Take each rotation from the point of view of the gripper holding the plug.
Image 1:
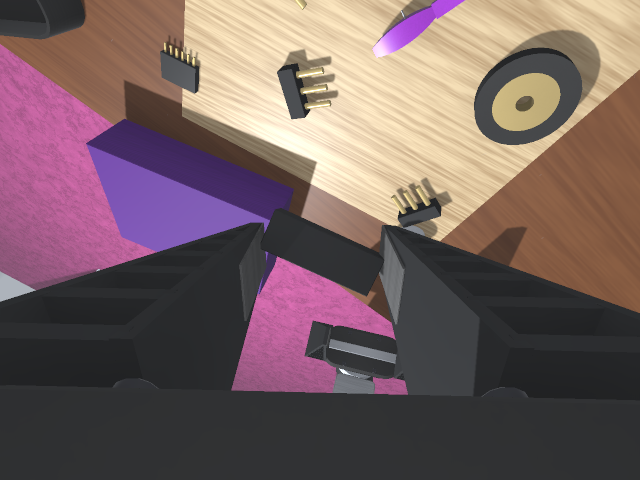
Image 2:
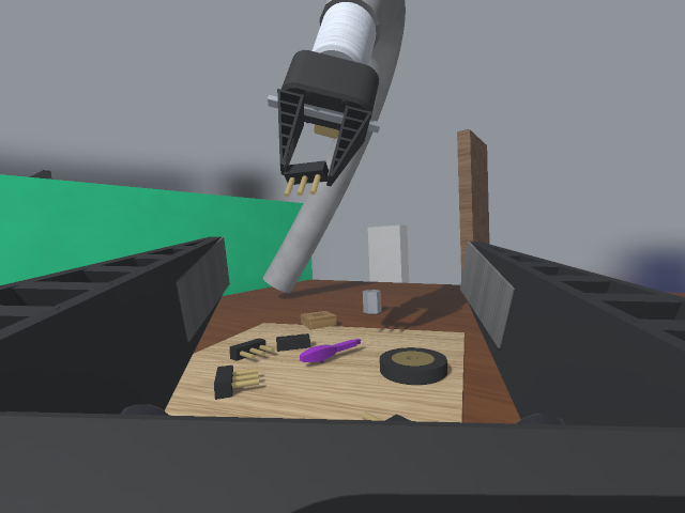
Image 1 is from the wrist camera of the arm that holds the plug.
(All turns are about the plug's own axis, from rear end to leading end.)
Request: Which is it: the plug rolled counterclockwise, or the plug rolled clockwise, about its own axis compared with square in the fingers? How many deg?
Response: 23° clockwise
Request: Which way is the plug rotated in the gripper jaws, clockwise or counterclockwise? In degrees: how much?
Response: 23° clockwise
